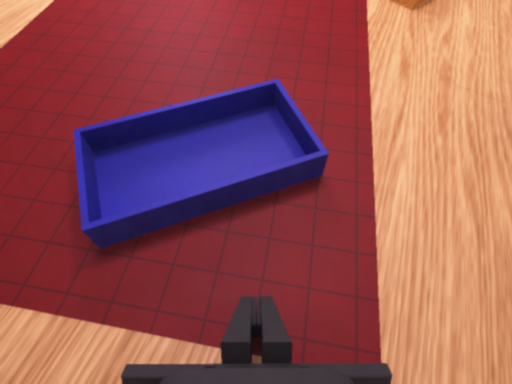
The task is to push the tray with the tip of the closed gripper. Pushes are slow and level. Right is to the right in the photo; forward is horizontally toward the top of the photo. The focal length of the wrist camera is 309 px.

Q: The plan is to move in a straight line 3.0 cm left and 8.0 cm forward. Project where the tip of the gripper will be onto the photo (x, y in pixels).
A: (211, 180)

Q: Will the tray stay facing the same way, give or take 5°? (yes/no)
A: yes
